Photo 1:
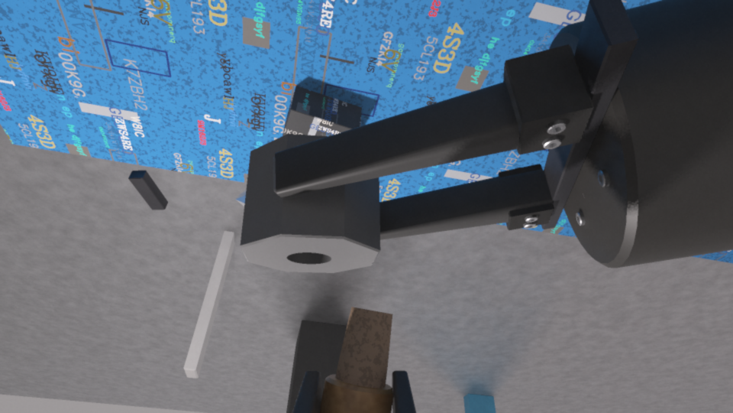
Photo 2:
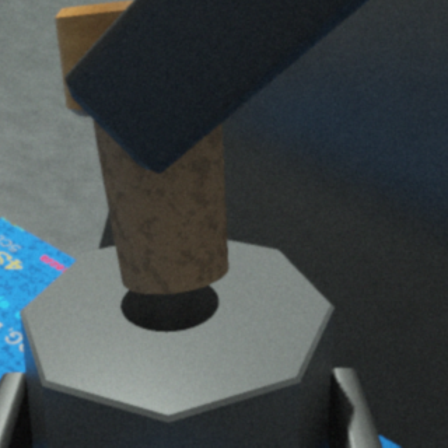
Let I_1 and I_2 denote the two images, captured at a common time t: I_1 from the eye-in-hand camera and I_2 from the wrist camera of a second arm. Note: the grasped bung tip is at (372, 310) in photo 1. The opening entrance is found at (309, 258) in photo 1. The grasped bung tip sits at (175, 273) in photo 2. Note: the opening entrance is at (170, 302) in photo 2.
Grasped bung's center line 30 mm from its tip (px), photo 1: (355, 407)
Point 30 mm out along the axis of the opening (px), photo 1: (305, 344)
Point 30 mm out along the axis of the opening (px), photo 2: (164, 132)
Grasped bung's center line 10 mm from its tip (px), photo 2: (166, 197)
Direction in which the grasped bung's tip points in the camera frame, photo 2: [0.11, 0.99, 0.09]
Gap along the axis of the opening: 20.0 mm
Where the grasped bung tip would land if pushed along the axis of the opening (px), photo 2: (179, 403)
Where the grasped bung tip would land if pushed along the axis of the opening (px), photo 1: (371, 251)

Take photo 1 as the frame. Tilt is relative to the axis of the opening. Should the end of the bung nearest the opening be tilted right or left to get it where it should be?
left

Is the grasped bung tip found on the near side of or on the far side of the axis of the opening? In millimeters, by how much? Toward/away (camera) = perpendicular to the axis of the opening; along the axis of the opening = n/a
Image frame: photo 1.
Near side, 10.0 mm

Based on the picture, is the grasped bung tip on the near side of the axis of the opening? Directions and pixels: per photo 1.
Yes

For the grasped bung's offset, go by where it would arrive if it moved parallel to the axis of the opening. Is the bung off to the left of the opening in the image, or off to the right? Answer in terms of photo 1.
It's off to the right.

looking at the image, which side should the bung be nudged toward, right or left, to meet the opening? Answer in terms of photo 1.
left

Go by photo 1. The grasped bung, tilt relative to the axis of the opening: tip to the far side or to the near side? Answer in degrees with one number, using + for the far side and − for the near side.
-9

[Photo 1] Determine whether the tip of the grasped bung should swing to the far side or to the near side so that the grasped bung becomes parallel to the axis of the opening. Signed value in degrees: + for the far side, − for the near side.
9

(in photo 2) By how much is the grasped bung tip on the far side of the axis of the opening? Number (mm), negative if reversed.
-24.2

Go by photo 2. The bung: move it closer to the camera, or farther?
Farther

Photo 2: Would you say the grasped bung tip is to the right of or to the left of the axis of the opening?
Right

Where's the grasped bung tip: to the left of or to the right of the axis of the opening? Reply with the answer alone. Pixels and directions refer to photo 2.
Right
